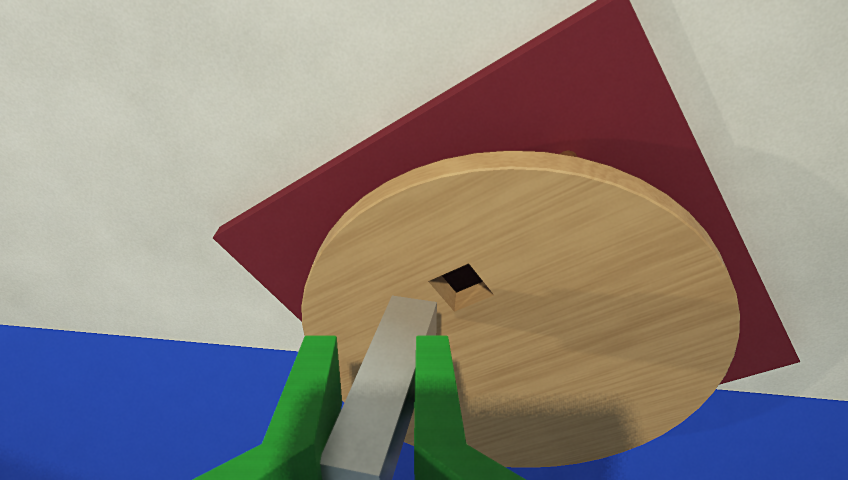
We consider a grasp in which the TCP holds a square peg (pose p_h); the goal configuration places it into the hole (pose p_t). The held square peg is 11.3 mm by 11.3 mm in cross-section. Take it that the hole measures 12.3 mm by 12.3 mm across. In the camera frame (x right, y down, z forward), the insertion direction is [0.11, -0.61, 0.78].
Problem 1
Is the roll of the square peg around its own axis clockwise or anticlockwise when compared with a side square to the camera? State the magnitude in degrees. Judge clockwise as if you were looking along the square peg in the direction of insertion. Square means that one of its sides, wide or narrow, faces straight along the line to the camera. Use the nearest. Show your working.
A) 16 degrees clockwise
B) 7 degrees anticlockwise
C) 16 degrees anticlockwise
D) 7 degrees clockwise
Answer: Across its tip, its midline runs from [392, 313] to [436, 320]
Square to the camera, that would run from [393, 308] to [435, 324]
So it's rolled about 16° anticlockwise
=> C

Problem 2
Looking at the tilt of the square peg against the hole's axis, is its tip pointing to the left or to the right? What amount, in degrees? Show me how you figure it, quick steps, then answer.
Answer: Tip at [414, 316]
30 mm back along its center line: [380, 407]
If it were straight, that would be at [396, 419]
The difference has a component of 16.7 px to the left
At about 4.81 px/mm, that's 16.7 / 4.81 = 3.5 mm
Its back end leans asin(3.5 / 30) = 7° that way, so its tip points to the right
=> Right, 7 degrees

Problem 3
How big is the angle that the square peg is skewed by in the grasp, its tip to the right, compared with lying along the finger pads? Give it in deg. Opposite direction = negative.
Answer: 13

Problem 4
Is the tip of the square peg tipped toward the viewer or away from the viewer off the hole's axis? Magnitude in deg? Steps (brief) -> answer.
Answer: Tip at [414, 316]
30 mm back along its center line: [380, 407]
If it were straight, that would be at [396, 419]
The difference has a component of 7.8 px toward the viewer
At about 2.87 px/mm, that's 7.8 / 2.87 = 2.7 mm
Its back end leans asin(2.7 / 30) = 5° that way, so its tip points away from the viewer
=> Away, 5 degrees

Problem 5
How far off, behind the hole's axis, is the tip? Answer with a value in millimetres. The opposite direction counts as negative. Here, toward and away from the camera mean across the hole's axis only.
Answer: 3.1

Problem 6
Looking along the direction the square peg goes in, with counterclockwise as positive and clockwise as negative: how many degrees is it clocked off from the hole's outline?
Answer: -34°

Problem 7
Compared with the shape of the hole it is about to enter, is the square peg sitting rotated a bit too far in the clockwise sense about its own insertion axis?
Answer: Yes
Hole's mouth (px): [461, 288]
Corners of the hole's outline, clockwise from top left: [427, 281], [468, 263], [494, 295], [454, 311]
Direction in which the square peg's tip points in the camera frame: [0.22, -0.52, 0.82]
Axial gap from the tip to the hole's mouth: 9.3 mm
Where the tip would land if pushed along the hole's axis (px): [418, 291]
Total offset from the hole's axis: 11.2 mm
